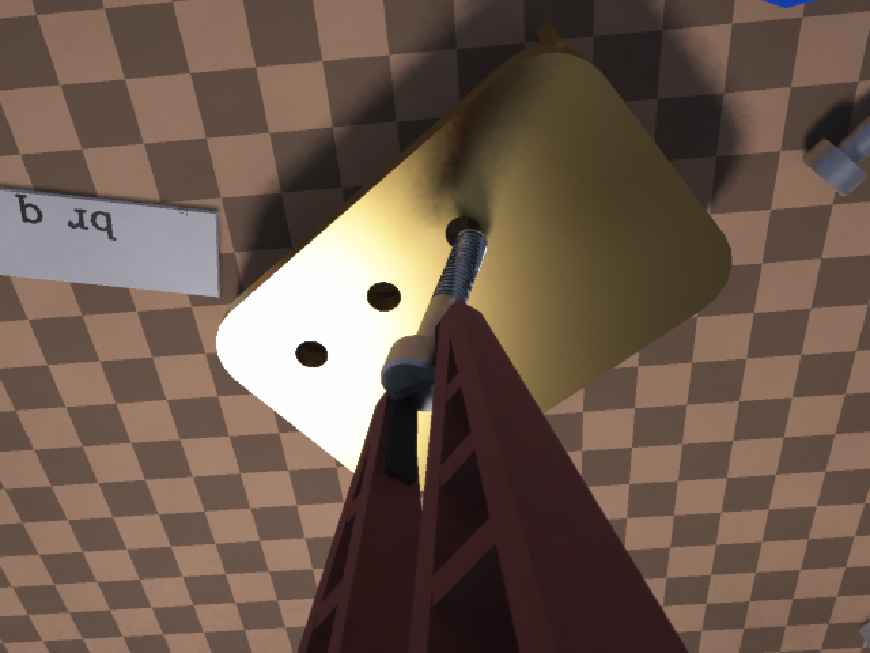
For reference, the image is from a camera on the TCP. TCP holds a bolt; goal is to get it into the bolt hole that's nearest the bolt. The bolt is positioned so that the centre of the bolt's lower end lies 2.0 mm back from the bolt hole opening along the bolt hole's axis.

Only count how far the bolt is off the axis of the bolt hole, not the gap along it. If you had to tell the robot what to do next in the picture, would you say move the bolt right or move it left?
I'd say move it left.
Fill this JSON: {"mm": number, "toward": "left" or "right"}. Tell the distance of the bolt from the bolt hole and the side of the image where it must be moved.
{"mm": 2, "toward": "left"}
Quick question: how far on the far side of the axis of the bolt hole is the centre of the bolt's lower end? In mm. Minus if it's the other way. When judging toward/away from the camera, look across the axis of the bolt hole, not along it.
1
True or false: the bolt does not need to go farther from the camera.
True
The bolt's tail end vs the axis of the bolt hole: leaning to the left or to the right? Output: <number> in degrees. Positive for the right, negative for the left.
-17
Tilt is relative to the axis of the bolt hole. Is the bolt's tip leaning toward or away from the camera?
It's leaning toward the camera.
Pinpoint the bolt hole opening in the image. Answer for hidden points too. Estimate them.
[463, 233]
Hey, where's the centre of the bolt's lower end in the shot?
[472, 241]
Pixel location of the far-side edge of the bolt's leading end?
[474, 254]
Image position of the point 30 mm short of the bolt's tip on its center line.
[427, 355]
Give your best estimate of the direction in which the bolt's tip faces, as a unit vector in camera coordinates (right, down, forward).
[0.27, -0.67, 0.69]
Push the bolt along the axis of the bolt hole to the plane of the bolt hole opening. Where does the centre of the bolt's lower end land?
[471, 236]
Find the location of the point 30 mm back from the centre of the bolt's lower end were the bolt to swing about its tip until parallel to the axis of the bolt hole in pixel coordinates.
[482, 329]
